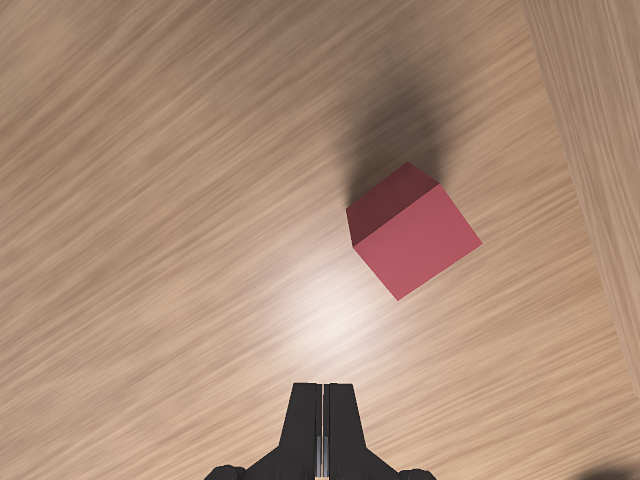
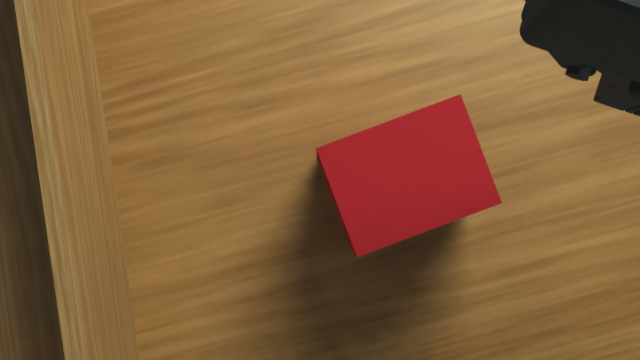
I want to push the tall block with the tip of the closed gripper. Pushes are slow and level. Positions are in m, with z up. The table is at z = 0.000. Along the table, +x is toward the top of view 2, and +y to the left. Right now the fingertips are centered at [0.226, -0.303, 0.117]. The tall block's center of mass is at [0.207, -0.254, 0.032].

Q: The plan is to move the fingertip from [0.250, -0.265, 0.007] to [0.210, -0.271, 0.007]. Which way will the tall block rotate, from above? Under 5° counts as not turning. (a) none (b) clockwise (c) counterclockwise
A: b
